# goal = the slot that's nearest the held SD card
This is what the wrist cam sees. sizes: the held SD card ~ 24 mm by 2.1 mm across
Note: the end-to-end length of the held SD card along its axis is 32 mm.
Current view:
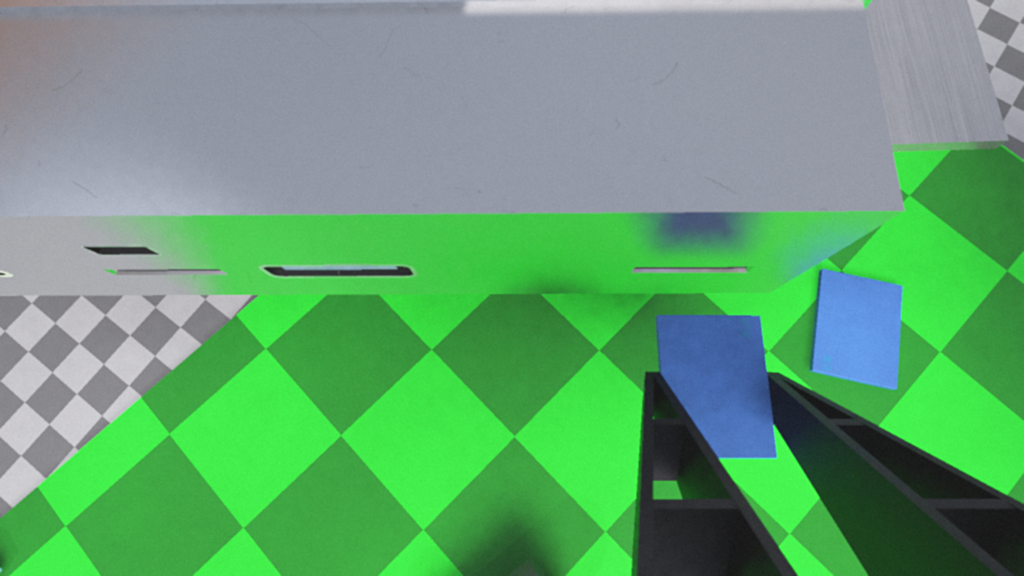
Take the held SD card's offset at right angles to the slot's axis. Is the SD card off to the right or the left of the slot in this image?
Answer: The right
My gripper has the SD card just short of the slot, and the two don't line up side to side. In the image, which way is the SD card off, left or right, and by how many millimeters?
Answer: Right, 2 mm
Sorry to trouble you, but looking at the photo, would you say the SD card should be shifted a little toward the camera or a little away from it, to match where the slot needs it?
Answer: toward
